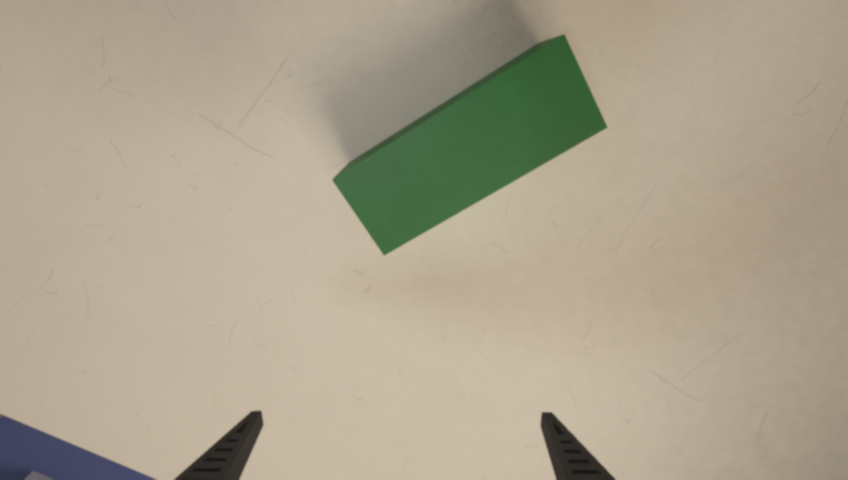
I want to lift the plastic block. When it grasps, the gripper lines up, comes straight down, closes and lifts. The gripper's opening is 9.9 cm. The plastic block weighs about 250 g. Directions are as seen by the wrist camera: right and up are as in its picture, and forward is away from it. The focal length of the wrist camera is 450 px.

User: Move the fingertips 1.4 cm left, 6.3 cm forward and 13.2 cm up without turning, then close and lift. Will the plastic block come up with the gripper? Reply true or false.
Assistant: false

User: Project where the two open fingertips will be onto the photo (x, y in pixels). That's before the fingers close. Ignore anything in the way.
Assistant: [278, 102] and [478, 101]

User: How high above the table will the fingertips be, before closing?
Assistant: 3.3 cm

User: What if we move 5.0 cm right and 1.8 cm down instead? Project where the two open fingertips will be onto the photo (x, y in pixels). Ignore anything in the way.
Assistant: [402, 468] and [681, 469]

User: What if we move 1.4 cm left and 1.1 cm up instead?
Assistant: [222, 386] and [500, 386]

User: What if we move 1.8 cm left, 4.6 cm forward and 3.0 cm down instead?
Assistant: [259, 443] and [475, 444]

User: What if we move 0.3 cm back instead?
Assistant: [260, 420] and [542, 421]

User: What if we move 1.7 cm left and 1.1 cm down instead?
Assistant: [215, 447] and [493, 448]

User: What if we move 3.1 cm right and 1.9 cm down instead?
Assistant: [350, 469] and [629, 471]
